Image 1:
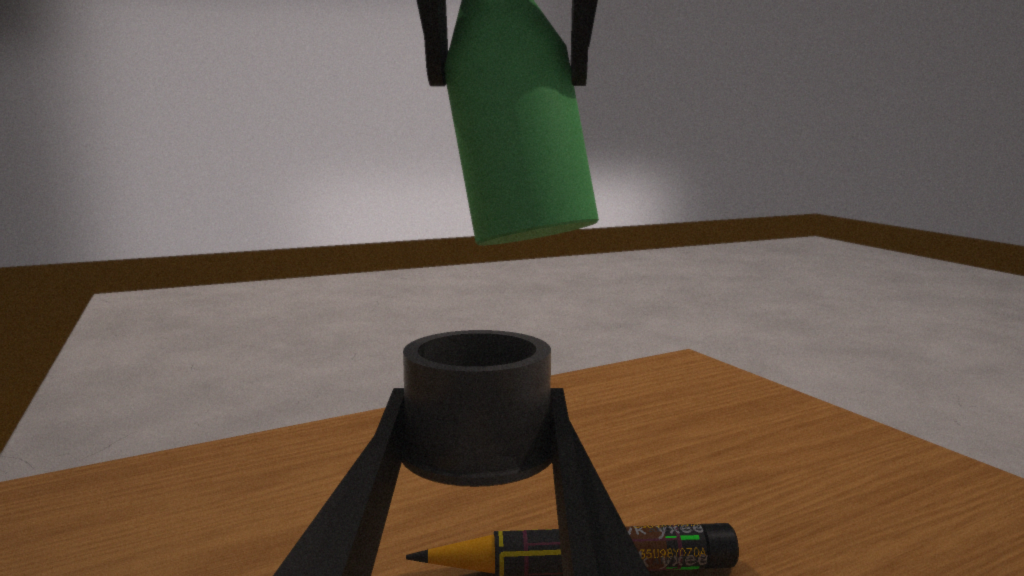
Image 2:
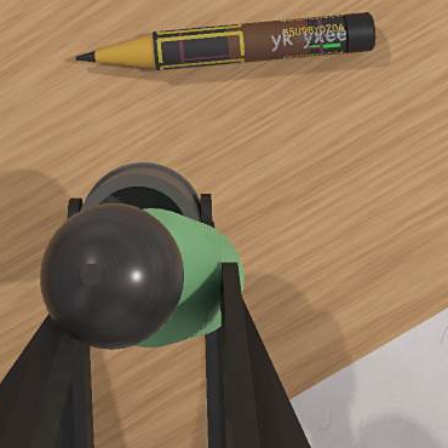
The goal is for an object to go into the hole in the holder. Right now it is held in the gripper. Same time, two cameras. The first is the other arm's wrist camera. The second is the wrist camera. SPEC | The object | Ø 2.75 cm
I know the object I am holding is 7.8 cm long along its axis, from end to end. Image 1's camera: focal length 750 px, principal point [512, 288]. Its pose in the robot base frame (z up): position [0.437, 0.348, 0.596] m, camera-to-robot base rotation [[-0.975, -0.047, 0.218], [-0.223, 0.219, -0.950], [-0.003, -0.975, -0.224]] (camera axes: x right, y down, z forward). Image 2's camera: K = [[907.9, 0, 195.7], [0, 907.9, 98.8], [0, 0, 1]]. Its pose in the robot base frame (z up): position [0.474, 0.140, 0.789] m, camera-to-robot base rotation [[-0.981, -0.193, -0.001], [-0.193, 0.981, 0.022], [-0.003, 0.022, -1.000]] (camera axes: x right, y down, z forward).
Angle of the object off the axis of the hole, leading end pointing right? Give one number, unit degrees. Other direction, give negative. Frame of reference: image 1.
10
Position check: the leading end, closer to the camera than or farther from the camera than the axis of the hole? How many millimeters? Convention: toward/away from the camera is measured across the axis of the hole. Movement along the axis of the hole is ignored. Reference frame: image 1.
closer, 6.3 mm
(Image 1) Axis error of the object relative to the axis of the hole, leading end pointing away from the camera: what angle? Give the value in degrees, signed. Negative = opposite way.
-12
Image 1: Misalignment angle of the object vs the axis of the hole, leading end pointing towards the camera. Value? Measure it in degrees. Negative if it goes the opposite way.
12
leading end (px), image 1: [537, 233]
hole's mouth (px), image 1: [477, 348]
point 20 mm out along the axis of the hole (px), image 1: [476, 264]
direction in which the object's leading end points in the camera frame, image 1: [0.18, 0.98, -0.01]
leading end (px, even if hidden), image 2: [187, 278]
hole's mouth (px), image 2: [137, 237]
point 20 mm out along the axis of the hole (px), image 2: [132, 249]
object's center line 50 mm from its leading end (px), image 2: [135, 276]
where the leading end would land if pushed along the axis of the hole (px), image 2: [188, 258]
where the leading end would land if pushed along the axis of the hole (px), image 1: [536, 356]
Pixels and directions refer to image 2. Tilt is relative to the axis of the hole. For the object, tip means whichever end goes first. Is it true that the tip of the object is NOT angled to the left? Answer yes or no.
yes
